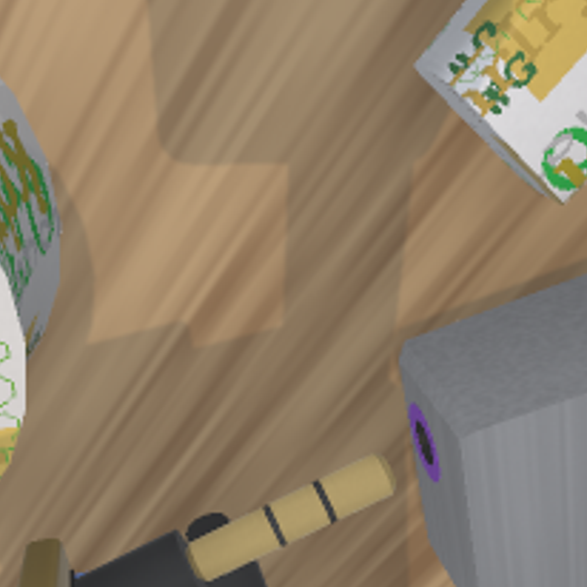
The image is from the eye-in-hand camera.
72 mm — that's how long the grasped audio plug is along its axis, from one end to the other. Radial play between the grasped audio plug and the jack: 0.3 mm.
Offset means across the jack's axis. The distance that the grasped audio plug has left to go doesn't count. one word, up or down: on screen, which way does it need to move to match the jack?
up
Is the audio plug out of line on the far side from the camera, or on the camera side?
On the camera side, 7.6 mm.
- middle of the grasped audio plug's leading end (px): [389, 470]
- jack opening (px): [424, 442]
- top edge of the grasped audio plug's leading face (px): [382, 456]
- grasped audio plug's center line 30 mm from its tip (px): [192, 565]
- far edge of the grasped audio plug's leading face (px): [387, 471]
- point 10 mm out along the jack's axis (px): [355, 466]
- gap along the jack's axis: 6.9 mm
